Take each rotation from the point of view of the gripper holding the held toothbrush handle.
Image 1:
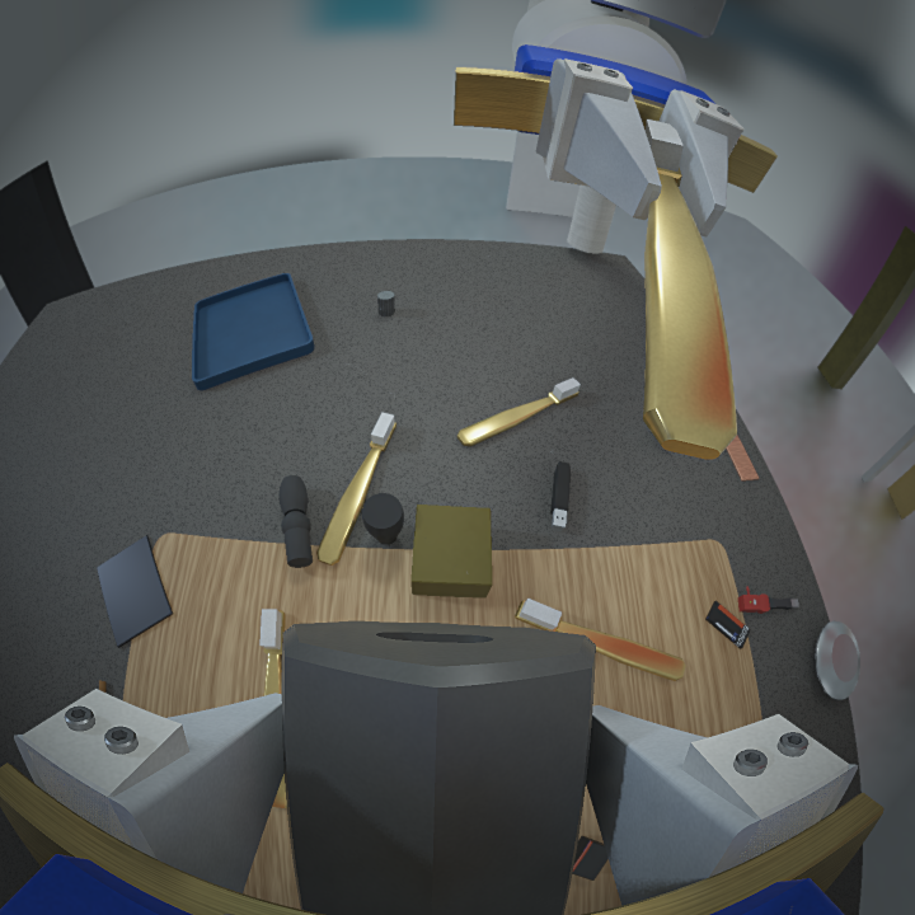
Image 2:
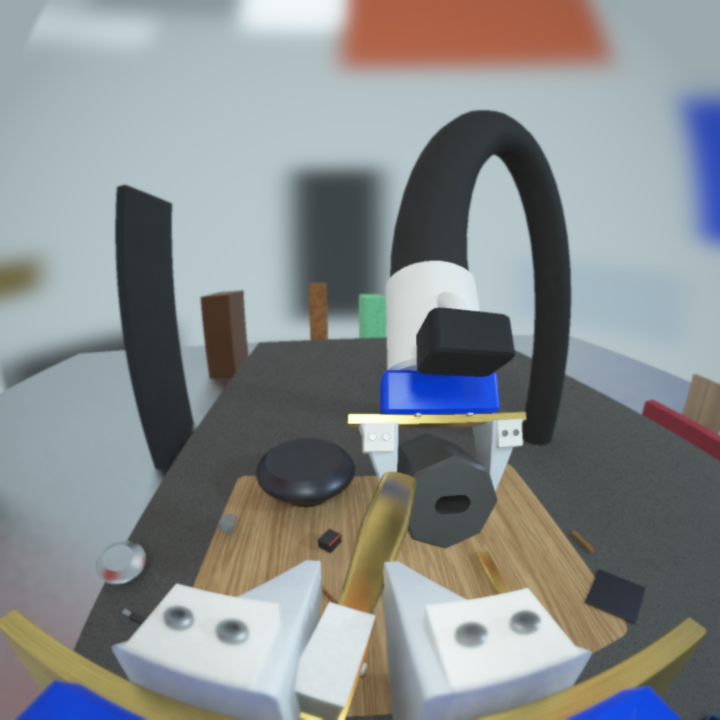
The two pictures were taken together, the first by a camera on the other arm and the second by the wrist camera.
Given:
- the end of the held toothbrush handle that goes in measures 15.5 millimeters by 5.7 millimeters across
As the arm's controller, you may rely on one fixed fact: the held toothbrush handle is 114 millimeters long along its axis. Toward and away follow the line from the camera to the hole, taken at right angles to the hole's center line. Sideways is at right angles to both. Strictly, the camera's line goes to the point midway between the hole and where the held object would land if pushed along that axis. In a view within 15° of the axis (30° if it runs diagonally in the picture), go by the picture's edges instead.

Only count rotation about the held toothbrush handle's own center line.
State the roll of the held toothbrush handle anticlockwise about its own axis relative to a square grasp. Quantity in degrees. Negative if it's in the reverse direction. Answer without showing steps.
-10
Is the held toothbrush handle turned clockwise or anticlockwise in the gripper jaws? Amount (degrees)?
clockwise, 10°
